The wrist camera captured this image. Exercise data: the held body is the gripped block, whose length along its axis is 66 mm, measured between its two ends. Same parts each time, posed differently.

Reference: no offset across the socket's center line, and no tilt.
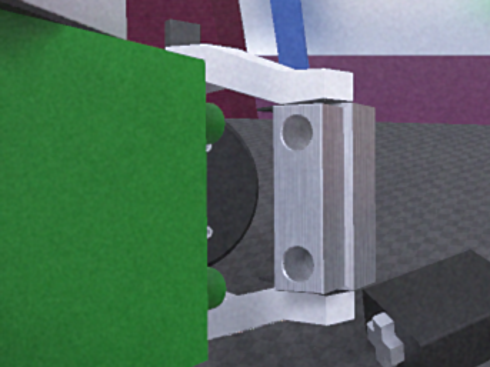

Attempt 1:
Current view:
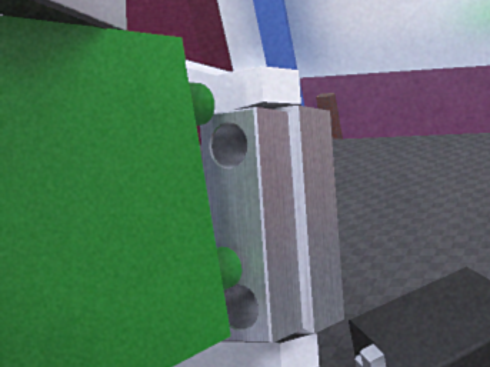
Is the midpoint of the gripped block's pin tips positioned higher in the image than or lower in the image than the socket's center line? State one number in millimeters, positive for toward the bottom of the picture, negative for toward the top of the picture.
-8.5

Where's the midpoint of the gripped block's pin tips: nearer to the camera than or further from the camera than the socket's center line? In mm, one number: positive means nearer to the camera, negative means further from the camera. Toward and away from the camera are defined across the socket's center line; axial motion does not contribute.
-2.0

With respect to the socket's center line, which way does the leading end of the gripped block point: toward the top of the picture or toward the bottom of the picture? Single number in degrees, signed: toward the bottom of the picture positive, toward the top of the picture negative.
-6

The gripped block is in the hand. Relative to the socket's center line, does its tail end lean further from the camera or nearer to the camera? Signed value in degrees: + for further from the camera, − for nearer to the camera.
3
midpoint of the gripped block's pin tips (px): (214, 185)

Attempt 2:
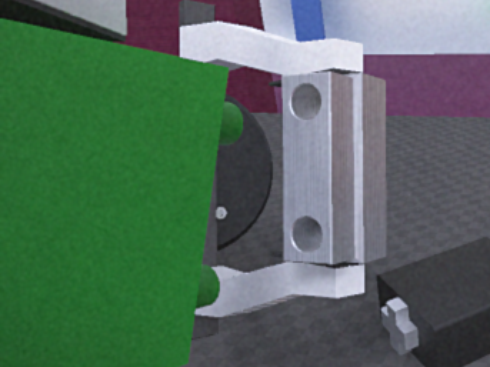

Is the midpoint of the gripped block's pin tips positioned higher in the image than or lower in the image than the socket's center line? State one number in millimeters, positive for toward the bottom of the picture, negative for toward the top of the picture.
7.4

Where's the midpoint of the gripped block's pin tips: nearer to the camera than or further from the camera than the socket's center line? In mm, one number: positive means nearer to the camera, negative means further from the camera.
-0.4

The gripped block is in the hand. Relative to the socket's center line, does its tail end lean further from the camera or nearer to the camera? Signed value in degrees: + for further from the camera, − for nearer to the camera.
2
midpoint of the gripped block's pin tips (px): (217, 205)

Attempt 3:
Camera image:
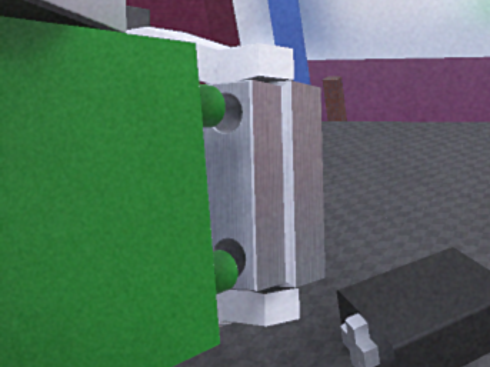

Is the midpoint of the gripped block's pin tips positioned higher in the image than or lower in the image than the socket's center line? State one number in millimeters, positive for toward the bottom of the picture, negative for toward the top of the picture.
0.6

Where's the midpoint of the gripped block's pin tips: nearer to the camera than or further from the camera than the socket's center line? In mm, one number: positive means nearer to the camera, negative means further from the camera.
8.8

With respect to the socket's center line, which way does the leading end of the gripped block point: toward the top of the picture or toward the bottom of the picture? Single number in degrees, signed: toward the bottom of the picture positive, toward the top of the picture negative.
-5

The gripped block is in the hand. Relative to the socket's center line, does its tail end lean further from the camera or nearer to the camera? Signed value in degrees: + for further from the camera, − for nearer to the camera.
4
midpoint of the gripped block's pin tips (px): (217, 189)

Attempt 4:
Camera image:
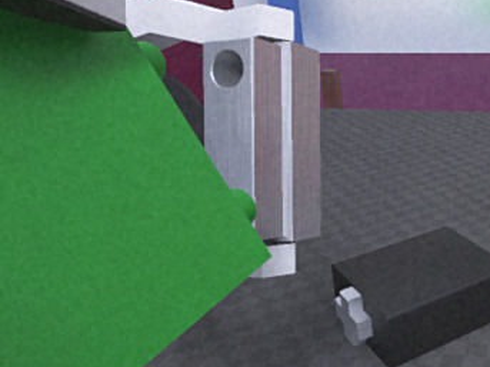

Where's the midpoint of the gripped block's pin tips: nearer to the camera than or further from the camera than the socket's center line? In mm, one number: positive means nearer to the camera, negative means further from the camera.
7.2

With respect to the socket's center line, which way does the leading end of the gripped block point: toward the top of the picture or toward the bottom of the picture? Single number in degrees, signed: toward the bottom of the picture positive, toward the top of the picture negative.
-16

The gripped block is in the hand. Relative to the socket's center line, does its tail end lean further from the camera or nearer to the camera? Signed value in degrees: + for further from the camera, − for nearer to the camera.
-8
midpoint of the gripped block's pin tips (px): (195, 136)

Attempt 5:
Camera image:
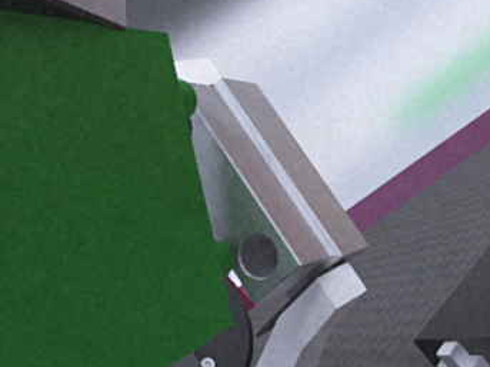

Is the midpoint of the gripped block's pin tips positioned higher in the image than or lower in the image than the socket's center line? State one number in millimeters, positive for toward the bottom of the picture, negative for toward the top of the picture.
-2.4

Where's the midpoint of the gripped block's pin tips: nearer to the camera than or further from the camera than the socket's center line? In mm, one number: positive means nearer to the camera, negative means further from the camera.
-1.5

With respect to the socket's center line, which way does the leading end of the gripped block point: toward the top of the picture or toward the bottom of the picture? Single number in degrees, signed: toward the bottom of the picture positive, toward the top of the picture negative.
-6

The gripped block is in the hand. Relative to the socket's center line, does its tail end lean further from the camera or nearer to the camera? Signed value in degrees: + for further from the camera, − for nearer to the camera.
-4
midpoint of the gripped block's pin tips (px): (198, 180)
